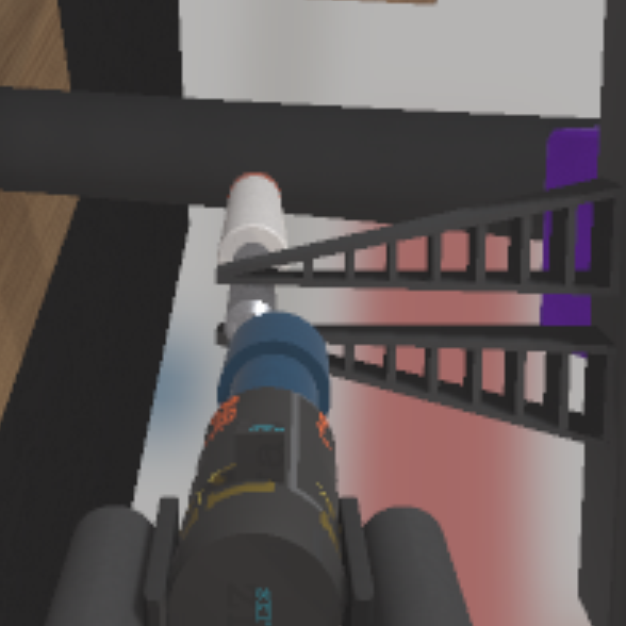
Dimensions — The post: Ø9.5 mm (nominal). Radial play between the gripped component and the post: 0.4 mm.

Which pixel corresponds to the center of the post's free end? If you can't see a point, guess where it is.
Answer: [251, 329]
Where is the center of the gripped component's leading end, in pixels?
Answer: [277, 360]
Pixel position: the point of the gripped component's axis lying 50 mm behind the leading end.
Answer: [263, 516]
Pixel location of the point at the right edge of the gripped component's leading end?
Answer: [328, 360]
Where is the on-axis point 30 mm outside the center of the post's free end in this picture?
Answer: [249, 392]
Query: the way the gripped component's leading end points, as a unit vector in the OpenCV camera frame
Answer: [0.05, -0.11, 0.99]
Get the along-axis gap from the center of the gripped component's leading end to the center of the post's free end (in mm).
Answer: 12.7 mm
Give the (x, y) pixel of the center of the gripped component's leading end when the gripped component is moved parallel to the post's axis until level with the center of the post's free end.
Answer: [275, 336]
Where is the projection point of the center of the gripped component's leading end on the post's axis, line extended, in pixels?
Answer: [250, 352]
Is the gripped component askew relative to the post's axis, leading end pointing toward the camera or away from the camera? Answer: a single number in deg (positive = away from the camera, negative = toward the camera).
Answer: 0
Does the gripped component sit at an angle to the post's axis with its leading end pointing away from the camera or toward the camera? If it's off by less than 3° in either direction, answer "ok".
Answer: ok
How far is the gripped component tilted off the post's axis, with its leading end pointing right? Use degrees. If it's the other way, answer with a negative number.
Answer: 3
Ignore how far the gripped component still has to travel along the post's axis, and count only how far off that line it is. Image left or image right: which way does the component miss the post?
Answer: Image right
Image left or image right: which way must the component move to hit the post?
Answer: Image left
